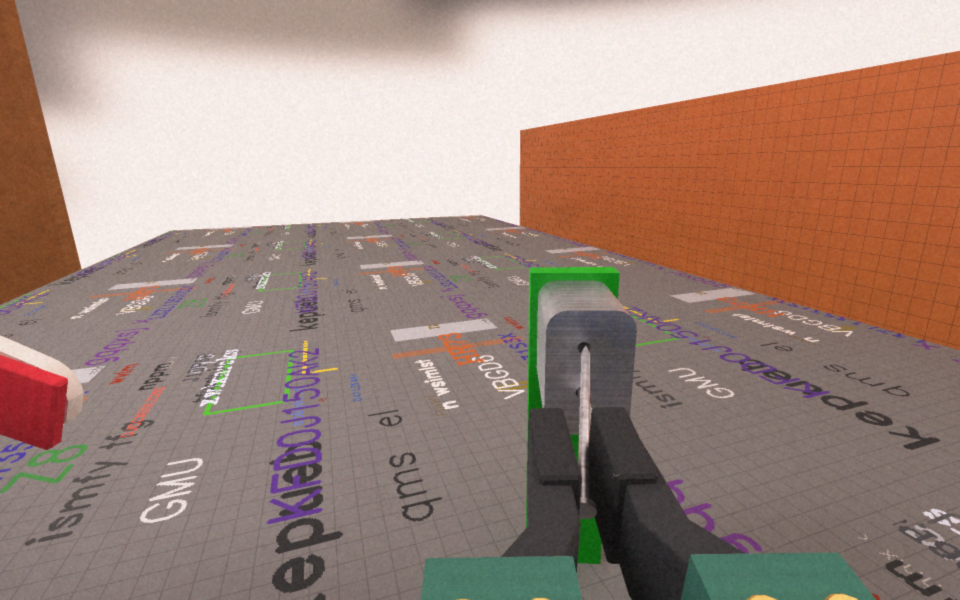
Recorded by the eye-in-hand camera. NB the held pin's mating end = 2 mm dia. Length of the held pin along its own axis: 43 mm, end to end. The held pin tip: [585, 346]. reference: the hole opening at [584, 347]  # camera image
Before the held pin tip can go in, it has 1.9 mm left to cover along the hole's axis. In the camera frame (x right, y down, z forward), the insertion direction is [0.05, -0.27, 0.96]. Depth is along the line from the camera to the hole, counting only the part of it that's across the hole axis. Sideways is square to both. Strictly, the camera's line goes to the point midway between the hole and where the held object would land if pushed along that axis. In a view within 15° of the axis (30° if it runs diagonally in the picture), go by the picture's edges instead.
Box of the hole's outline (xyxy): [577, 341, 590, 353]
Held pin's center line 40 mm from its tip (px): [583, 493]
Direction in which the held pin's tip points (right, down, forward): [0.20, -0.53, 0.83]
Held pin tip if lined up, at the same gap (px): [585, 350]
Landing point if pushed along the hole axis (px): [584, 343]
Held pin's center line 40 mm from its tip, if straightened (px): [627, 441]
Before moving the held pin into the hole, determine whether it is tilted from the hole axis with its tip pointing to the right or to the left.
Right
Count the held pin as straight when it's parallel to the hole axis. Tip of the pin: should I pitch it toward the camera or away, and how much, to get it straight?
Away, 12°
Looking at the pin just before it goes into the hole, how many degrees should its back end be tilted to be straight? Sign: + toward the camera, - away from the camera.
+12°
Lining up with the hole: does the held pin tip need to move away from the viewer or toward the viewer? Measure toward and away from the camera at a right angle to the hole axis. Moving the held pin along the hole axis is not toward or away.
Away
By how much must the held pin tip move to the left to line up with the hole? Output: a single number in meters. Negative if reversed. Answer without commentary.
0.0005
